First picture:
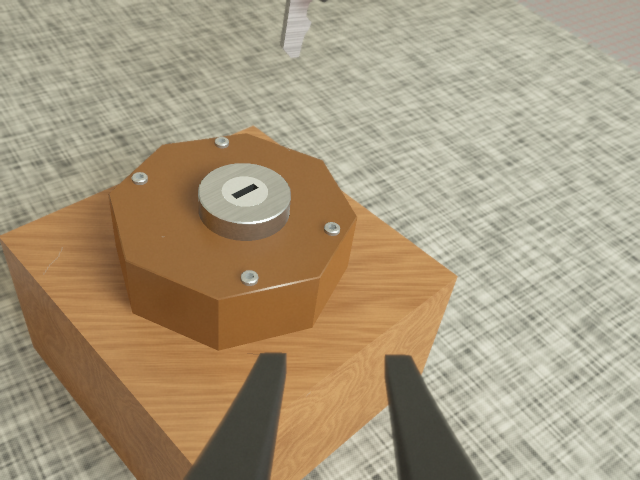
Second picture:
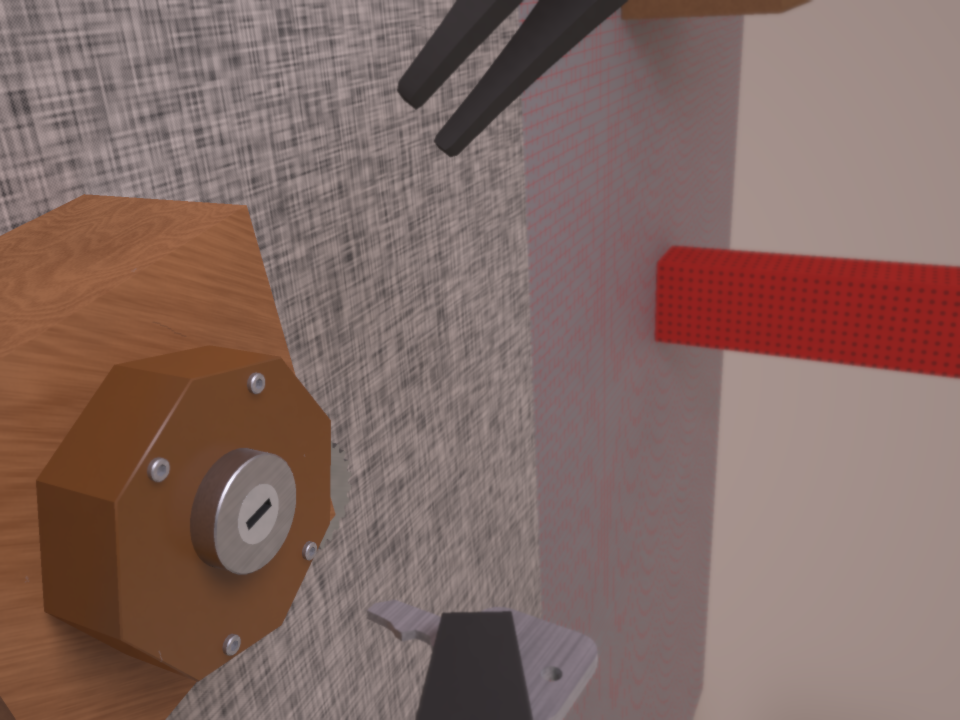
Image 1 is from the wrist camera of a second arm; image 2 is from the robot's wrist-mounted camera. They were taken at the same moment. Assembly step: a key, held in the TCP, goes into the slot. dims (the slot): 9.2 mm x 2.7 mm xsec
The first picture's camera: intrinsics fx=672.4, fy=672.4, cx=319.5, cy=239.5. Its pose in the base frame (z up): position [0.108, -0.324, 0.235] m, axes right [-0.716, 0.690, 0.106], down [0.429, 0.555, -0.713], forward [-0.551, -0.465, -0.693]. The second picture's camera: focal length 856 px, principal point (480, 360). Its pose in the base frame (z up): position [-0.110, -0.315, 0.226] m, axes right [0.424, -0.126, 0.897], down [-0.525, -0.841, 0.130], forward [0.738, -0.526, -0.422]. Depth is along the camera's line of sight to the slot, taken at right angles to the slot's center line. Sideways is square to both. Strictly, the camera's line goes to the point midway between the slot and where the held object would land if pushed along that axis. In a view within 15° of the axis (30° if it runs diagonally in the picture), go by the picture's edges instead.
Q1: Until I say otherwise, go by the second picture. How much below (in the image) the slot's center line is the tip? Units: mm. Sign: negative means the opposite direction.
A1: 13.6

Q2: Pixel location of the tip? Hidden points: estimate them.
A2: (371, 611)

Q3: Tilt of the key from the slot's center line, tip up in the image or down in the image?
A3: up

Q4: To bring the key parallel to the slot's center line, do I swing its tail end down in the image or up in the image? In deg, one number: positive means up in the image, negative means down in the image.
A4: 3

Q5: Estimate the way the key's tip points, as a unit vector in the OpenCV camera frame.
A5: [-0.86, -0.16, 0.49]

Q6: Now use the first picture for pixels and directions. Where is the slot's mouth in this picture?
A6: (245, 191)

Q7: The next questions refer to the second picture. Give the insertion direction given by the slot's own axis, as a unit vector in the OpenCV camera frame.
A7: [-0.90, -0.13, 0.42]

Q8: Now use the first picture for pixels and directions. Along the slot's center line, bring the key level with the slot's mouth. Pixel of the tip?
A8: (283, 170)

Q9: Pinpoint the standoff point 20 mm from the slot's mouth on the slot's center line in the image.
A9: (246, 139)

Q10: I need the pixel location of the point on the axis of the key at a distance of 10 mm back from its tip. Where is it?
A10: (298, 22)

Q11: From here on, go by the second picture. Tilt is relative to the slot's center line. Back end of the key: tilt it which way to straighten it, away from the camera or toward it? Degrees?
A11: Away from the camera, 3°

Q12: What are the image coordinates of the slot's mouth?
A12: (258, 513)

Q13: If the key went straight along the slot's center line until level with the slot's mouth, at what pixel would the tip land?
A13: (214, 563)

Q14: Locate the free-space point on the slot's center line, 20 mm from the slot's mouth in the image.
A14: (326, 531)

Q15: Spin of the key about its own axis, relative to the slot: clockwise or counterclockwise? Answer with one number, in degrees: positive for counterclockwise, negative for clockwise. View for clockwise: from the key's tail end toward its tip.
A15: -13

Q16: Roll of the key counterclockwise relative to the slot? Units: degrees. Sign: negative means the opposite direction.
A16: -13

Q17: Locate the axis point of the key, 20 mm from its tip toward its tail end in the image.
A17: (452, 642)

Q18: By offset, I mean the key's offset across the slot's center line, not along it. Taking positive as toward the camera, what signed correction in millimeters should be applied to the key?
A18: -9.7 mm

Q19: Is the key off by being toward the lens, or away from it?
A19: Toward the lens, 9.7 mm.

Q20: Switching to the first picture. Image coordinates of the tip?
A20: (293, 55)

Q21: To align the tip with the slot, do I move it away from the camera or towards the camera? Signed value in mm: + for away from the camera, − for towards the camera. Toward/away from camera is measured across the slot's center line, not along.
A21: -11.8

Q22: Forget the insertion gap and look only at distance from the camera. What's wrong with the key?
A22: Too far from the camera.
